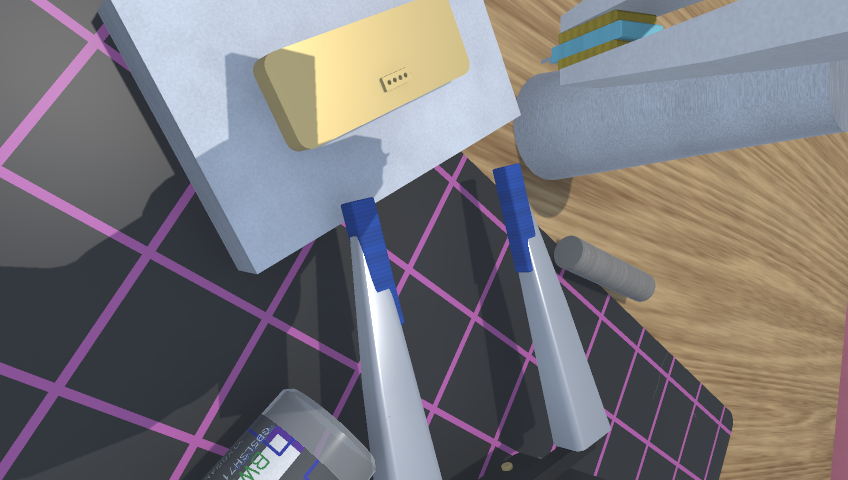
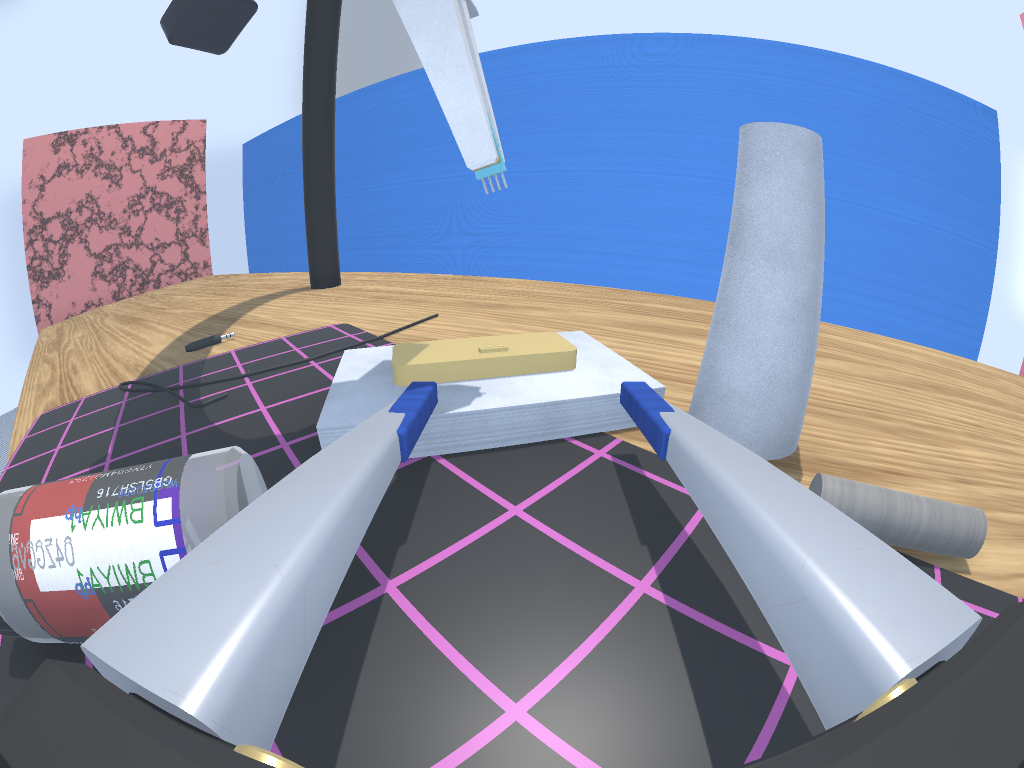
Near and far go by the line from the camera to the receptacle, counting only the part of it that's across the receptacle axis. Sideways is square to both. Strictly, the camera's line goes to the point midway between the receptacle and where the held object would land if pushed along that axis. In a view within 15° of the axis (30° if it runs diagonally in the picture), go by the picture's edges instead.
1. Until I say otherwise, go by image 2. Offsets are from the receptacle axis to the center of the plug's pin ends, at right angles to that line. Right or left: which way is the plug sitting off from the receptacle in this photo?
right
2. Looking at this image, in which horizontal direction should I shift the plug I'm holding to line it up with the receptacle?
To the left.
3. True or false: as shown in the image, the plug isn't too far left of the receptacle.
True
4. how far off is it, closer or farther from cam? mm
closer, 8.4 mm
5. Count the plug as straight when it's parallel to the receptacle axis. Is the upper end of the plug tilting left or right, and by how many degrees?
Left, 17 degrees
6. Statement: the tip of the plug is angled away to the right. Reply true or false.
true
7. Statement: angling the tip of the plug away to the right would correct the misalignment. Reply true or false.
false
